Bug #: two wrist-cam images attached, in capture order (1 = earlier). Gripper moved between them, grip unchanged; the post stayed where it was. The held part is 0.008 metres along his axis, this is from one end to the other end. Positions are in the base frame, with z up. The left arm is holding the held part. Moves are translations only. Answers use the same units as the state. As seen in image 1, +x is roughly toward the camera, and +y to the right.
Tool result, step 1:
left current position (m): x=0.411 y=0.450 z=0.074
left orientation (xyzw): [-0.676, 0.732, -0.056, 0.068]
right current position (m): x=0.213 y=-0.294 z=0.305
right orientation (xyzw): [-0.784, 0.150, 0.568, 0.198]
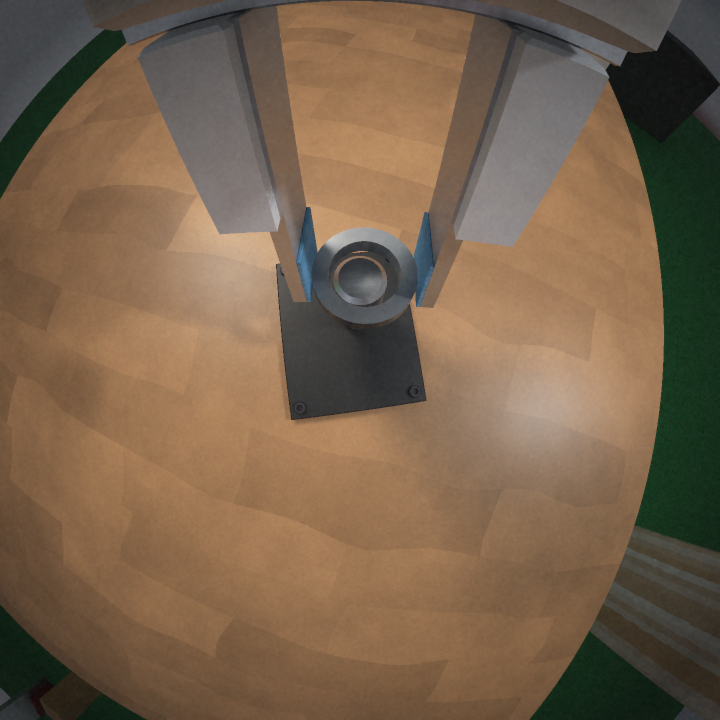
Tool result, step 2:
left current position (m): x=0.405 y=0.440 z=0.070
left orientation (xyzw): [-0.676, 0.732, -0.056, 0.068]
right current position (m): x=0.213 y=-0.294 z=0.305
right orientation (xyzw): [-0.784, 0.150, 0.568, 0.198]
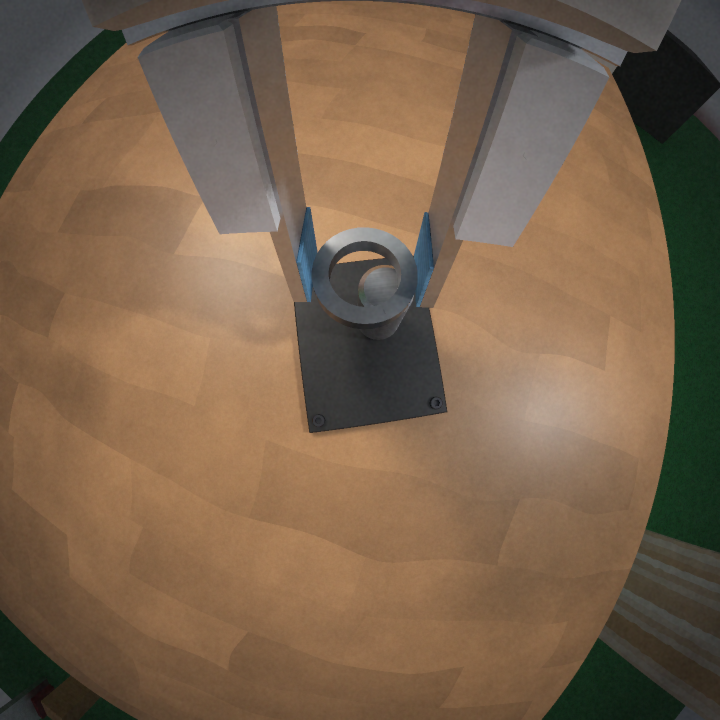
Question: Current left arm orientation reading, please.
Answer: [-0.676, 0.732, -0.056, 0.068]

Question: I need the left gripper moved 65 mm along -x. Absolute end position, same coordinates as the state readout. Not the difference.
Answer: x=0.340 y=0.440 z=0.070
